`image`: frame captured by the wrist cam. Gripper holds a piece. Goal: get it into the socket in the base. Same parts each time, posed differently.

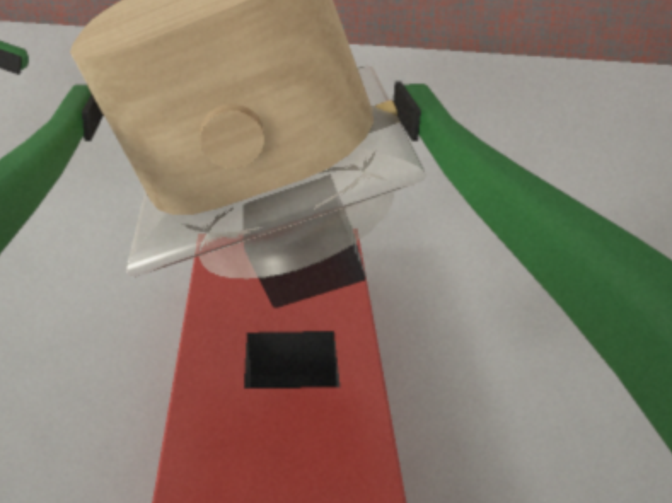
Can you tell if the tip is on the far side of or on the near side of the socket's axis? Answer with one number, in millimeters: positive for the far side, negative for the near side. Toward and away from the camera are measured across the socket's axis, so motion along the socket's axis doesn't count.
3.9

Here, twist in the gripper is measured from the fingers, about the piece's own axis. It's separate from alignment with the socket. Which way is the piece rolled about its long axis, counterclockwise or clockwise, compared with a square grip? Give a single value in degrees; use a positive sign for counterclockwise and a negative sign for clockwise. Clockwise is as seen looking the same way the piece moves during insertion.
0

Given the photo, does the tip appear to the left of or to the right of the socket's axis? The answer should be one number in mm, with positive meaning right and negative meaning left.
6.9

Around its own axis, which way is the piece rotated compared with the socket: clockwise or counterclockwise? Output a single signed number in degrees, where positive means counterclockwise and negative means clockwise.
3

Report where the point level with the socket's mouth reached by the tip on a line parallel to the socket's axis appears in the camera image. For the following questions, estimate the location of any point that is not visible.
(319, 344)

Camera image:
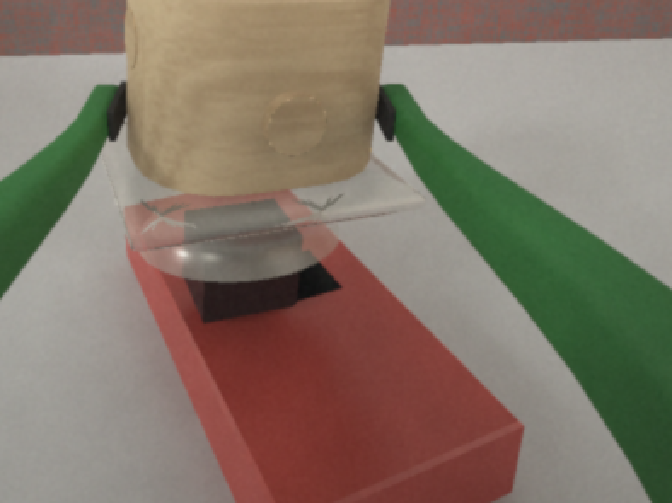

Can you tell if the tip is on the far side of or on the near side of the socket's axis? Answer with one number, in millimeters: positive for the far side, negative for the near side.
-9.5

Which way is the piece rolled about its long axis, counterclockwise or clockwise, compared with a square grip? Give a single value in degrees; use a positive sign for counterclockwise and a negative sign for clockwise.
19

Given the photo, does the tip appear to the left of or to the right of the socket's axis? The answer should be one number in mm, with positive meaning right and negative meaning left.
-10.8

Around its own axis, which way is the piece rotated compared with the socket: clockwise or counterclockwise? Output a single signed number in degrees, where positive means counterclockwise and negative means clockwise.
-4

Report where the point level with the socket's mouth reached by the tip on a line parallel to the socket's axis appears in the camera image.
(238, 305)

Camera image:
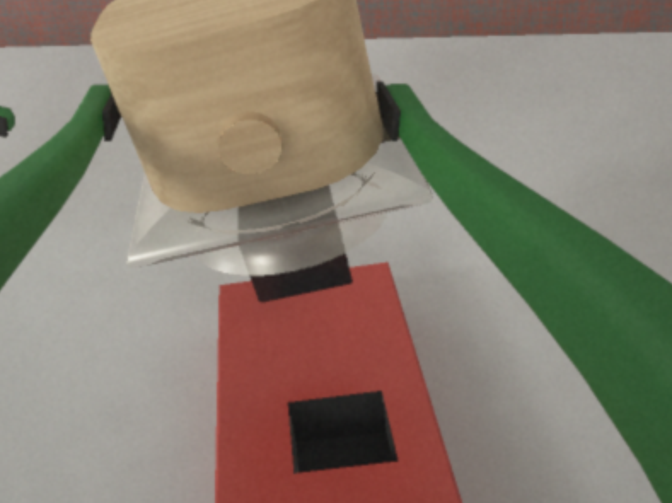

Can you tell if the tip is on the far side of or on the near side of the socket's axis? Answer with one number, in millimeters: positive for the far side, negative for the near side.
22.4

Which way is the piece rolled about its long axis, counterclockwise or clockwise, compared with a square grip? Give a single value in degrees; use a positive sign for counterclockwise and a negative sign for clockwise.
1

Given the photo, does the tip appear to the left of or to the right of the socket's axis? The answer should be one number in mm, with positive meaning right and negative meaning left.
-2.3

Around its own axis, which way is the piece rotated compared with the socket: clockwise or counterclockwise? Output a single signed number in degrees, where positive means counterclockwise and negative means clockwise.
0

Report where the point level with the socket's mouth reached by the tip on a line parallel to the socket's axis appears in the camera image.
(315, 344)

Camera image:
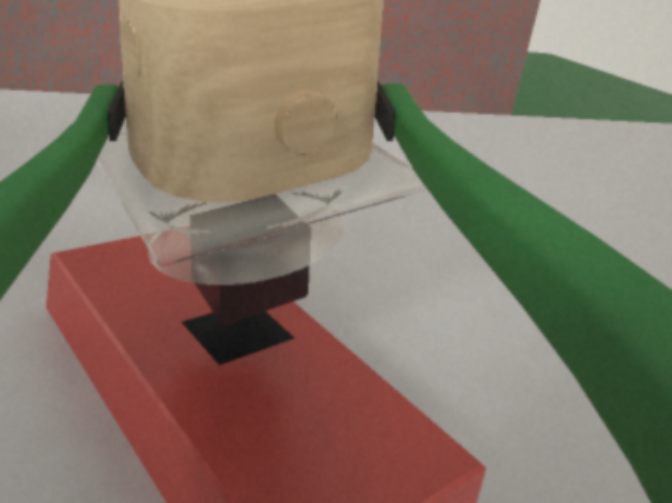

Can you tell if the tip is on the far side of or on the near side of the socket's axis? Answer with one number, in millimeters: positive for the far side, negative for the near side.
-2.7

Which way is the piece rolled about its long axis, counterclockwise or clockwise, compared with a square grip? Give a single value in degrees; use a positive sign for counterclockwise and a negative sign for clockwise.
26

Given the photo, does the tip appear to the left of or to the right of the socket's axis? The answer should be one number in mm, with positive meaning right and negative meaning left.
1.0

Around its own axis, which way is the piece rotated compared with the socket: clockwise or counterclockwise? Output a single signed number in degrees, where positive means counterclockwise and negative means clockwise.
-9

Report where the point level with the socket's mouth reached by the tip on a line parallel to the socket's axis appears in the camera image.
(241, 338)

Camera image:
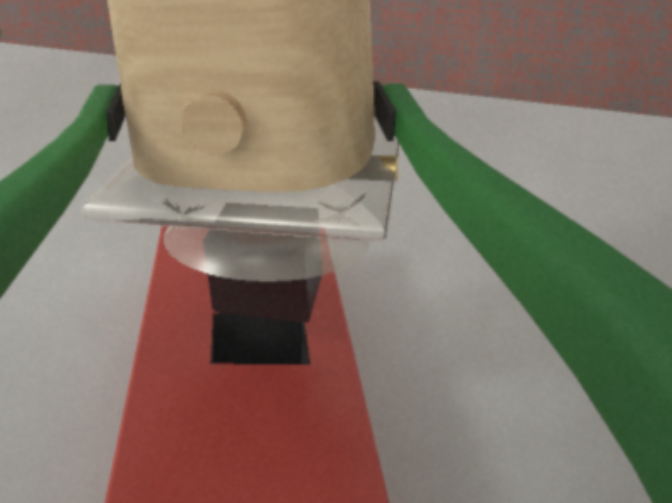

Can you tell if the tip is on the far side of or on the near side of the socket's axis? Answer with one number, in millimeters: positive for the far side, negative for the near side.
0.2

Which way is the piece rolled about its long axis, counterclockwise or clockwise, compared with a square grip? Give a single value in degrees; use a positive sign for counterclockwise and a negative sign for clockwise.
-17

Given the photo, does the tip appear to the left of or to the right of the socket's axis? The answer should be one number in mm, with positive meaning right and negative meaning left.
2.0

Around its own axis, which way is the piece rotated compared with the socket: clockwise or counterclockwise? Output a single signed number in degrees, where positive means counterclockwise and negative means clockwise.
-17

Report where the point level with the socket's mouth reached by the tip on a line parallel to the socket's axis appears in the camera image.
(268, 337)

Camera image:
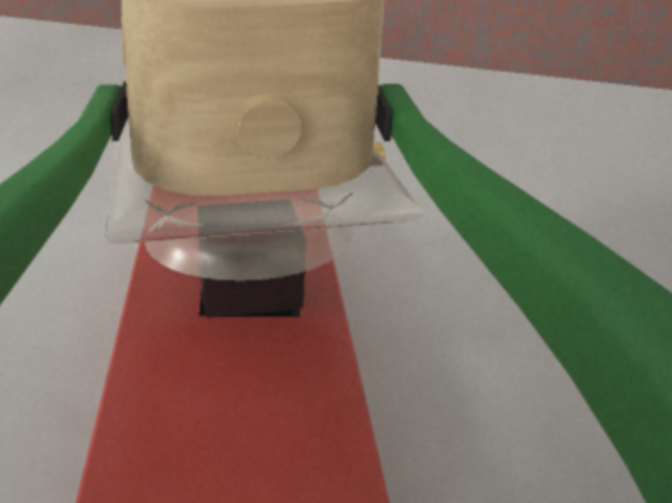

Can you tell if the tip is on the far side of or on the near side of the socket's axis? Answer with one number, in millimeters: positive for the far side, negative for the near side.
0.0

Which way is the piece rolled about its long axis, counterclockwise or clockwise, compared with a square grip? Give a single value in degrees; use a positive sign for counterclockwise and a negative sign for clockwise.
7

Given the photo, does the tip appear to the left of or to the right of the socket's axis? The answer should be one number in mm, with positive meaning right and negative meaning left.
0.0

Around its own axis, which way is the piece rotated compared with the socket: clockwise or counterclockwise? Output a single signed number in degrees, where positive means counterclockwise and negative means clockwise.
7

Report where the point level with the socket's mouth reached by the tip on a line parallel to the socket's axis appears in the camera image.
(249, 291)

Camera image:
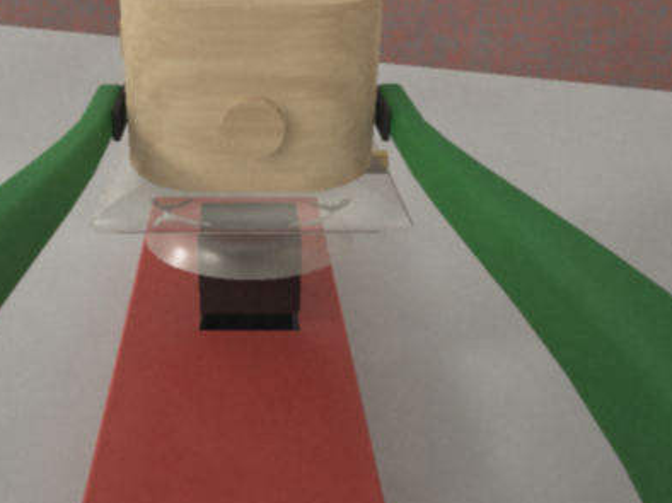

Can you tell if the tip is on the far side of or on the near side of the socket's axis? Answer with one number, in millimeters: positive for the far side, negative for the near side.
0.0

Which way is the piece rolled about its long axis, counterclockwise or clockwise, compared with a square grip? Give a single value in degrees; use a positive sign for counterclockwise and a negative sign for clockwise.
0

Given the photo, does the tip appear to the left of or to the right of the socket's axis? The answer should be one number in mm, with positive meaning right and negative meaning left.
0.0

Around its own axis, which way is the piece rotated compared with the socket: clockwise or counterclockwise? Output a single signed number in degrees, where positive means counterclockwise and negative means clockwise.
0

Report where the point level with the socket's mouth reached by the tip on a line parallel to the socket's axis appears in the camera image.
(249, 305)

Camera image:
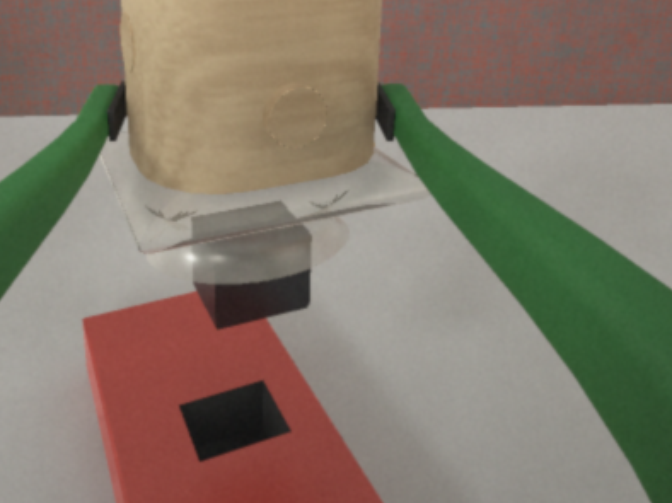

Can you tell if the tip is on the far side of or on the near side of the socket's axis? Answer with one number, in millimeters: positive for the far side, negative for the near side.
3.2

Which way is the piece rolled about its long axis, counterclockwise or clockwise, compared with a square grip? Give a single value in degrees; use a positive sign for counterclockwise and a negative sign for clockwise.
20

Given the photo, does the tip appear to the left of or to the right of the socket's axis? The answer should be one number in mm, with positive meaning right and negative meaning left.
3.7

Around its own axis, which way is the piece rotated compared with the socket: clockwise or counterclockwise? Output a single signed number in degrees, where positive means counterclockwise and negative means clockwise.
-1

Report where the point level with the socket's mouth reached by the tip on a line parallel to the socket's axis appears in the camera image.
(249, 406)
